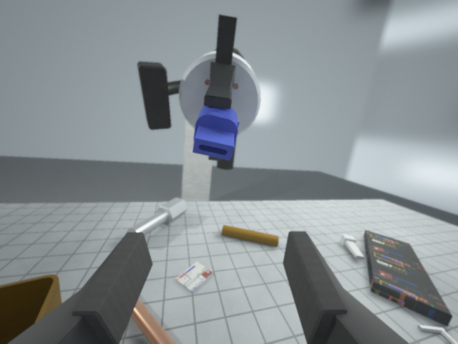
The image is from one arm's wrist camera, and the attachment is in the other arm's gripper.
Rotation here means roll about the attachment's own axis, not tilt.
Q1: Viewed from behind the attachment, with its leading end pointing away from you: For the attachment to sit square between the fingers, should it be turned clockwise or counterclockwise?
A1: Clockwise
